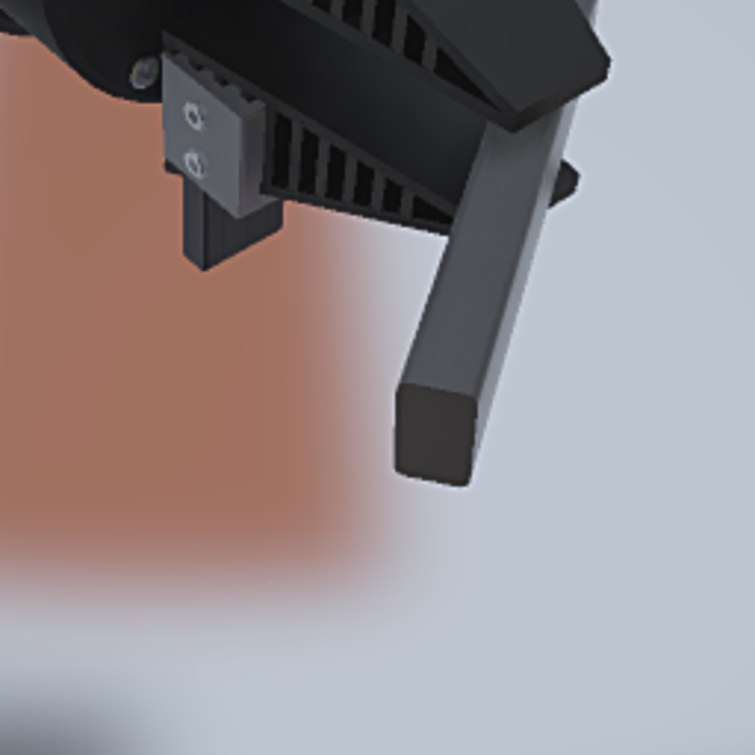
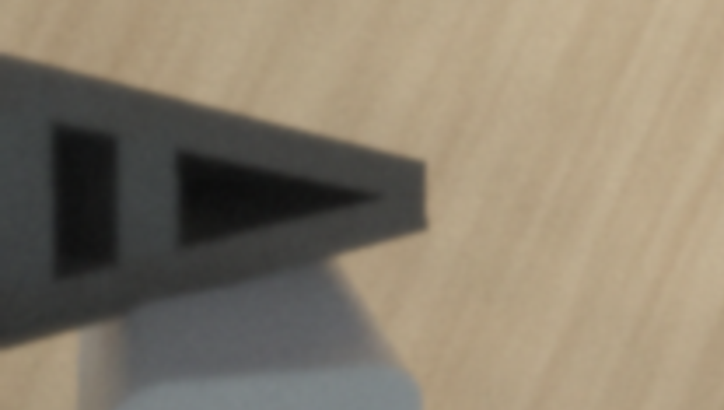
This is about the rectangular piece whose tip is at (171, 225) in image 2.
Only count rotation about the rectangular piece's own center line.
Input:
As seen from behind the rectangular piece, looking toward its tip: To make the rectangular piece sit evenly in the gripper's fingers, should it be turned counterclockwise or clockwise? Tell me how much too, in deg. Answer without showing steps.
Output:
5 degrees counterclockwise
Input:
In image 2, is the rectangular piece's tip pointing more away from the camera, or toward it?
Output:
Away
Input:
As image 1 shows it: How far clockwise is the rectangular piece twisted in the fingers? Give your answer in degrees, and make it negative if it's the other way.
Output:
-5
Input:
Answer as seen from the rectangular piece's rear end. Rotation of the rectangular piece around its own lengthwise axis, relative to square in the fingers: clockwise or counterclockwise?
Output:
Clockwise
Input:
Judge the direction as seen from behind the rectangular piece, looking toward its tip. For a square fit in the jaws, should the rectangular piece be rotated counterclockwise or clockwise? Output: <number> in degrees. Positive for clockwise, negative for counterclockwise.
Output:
-5
